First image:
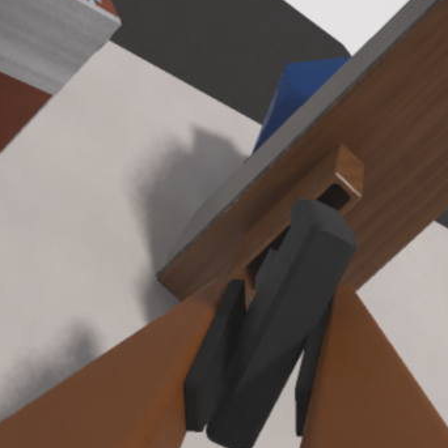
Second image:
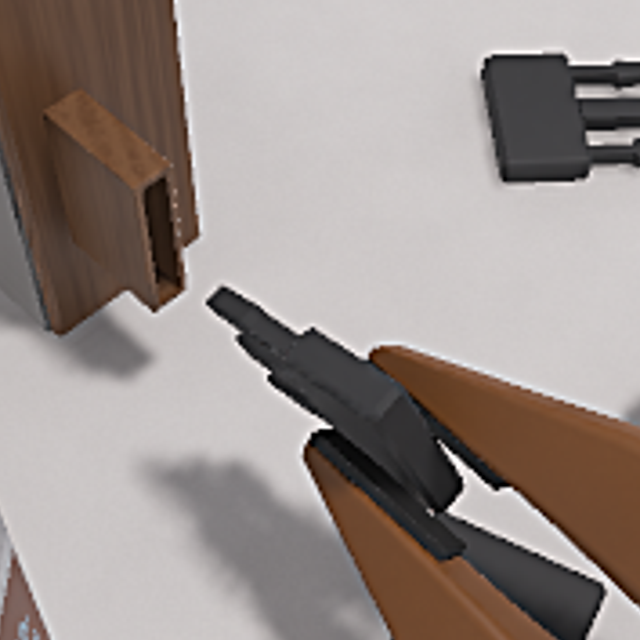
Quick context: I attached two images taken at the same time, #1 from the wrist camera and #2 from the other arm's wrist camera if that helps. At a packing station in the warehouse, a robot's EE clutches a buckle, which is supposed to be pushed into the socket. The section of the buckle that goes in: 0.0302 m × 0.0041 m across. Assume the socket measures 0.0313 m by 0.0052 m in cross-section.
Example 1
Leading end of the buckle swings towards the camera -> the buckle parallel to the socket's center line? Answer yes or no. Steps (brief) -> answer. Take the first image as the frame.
Leading end at (272, 267)
30 mm back along its center line: (279, 318)
If it were straight, that would be at (246, 350)
The difference has a component of 37.3 px towards the camera
At about 6.09 px/mm, that's 37.3 / 6.09 = 6.1 mm
Its rear end leans asin(6.1 / 30) = 12° that way, so its leading end points away from the camera
=> Yes
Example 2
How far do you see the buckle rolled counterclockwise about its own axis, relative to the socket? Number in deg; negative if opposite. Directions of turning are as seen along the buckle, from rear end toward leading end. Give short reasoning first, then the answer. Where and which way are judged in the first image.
Across its leading end, its midline runs from (262, 262) to (282, 271)
Matched to the socket, that would run from (264, 259) to (280, 274)
So it's rolled about 16° counterclockwise
=> +16
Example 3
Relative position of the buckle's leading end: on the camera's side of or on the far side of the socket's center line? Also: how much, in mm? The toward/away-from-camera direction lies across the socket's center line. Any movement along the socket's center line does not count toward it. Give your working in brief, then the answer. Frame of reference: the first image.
The first image: leading end at (272, 267), socket at (293, 237)
The second image: leading end at (248, 337), socket at (162, 242)
Let g be the gap along the axis, d the offset away from the first image's camera, and s the offset to the right in the first image
s ≈ -2.2 mm
In the first image it looks 6.1 mm out along the axis: 0.39 g + 0.92 d + 0.01 s = 6.1
In the second image it looks 20.2 mm out along the axis: 0.85 g + 0.52 d - 0.03 s = 20.2
Solving: g = 26.5 mm, d = -4.6 mm
=> 4.6 mm to the camera's side
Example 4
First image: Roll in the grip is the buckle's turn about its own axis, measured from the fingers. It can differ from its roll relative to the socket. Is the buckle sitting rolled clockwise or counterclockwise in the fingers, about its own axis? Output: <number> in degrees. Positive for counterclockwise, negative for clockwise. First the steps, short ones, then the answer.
Across its leading end, its midline runs from (262, 262) to (282, 271)
Square in the fingers, that would run from (261, 267) to (284, 266)
So it's rolled about 27° clockwise
=> -27
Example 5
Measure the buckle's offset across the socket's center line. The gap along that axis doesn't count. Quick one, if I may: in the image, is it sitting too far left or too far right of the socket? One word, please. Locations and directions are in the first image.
left
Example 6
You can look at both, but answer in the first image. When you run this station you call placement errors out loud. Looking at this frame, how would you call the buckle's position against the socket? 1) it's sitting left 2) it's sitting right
1
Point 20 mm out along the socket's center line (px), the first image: (282, 277)
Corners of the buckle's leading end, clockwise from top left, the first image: (297, 196), (316, 206), (248, 337), (228, 327)
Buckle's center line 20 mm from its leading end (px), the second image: (333, 394)
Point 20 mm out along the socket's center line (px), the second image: (242, 311)
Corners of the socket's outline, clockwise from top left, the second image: (141, 190), (166, 173), (181, 289), (159, 305)
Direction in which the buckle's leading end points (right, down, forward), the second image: [-0.72, -0.46, 0.52]
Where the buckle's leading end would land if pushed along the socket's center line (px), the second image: (143, 245)
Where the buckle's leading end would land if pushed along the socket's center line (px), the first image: (288, 216)
